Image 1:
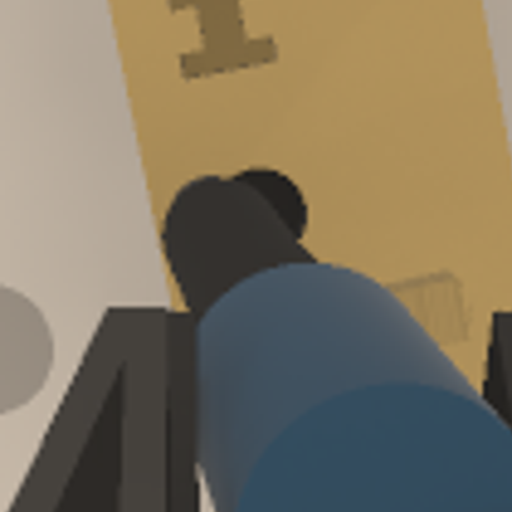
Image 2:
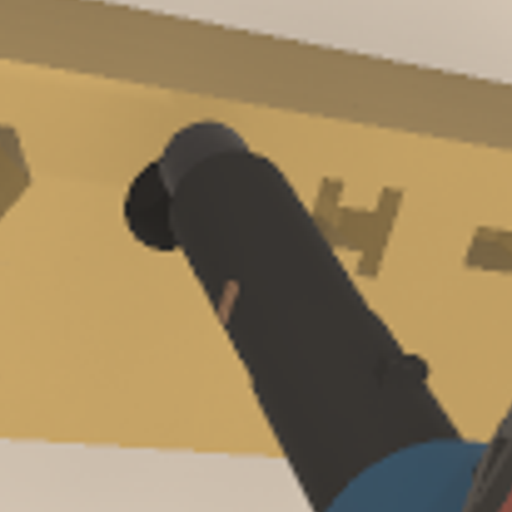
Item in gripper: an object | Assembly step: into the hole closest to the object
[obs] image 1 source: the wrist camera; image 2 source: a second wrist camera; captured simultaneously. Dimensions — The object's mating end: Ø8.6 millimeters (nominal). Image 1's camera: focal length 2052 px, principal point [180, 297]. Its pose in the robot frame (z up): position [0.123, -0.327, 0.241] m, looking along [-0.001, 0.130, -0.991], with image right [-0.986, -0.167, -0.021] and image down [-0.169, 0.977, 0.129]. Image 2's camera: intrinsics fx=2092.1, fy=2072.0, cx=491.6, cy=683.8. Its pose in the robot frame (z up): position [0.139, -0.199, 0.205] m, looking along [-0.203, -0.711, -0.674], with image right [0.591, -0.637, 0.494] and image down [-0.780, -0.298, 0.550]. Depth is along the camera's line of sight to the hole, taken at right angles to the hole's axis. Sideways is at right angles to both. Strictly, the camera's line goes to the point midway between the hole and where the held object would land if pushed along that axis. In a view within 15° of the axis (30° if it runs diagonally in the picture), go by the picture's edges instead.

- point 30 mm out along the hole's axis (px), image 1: [265, 245]
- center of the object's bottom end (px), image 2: [203, 161]
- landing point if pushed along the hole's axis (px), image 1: [209, 214]
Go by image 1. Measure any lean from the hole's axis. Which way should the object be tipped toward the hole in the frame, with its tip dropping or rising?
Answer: dropping
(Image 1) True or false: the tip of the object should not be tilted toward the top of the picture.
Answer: True
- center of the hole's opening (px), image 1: [259, 215]
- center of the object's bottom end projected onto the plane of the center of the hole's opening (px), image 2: [196, 154]
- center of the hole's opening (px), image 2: [172, 203]
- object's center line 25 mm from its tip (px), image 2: [278, 288]
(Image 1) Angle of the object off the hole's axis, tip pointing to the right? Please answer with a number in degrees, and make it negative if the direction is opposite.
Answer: -7
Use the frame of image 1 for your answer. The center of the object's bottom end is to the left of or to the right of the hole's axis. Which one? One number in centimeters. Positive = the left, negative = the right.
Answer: 0.52
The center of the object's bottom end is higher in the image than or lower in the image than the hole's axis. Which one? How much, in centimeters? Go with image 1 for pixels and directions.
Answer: 0.00 cm
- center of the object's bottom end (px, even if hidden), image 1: [209, 216]
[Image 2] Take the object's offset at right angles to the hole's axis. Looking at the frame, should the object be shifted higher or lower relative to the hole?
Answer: Lower
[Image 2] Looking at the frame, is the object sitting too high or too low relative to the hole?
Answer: Too high
